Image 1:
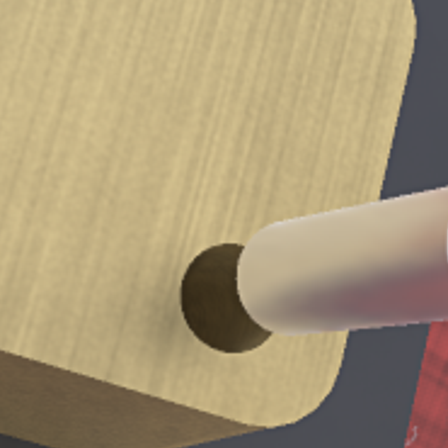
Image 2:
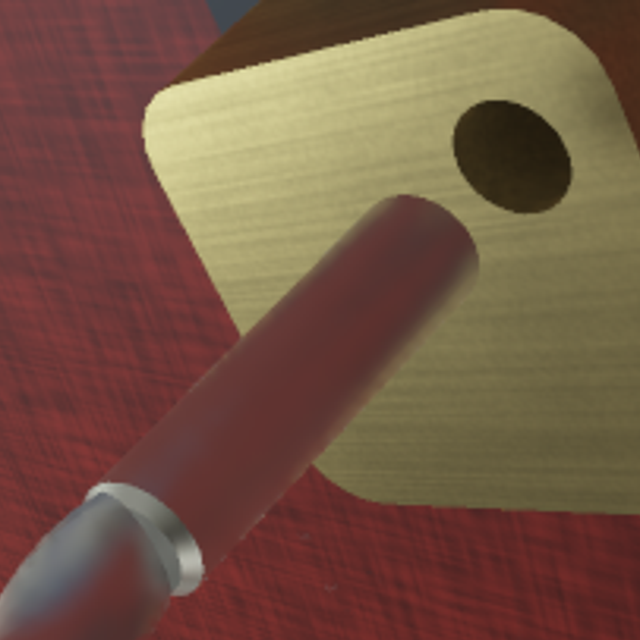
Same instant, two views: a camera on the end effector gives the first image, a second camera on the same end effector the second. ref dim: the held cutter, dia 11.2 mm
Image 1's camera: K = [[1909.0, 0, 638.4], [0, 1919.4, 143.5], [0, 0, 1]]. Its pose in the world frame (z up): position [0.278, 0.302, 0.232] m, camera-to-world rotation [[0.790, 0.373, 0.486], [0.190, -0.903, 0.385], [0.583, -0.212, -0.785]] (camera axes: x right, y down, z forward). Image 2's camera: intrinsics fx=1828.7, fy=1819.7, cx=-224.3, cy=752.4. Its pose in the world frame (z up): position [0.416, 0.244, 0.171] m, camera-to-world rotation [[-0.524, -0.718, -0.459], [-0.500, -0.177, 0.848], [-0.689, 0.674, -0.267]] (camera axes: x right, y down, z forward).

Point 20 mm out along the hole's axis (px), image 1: (319, 266)
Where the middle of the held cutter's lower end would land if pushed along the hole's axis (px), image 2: (511, 159)
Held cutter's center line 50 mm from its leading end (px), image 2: (70, 614)
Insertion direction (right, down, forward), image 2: [0.69, -0.67, 0.27]
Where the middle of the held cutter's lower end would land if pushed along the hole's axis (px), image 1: (231, 298)
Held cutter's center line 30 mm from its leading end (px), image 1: (439, 255)
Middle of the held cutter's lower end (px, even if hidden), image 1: (284, 278)
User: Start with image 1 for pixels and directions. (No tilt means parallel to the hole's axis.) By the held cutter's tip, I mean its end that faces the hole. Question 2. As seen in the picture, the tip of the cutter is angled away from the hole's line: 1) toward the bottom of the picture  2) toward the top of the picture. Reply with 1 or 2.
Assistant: 2
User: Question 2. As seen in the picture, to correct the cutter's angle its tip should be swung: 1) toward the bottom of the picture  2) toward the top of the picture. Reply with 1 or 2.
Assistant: 1
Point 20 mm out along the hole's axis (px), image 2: (372, 296)
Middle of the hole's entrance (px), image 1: (232, 298)
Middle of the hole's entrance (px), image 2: (510, 158)
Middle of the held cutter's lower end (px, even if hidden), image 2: (425, 245)
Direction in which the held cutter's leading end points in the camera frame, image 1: [-0.59, 0.12, 0.80]
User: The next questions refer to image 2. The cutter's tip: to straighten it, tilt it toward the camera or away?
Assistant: Toward, by 5°.
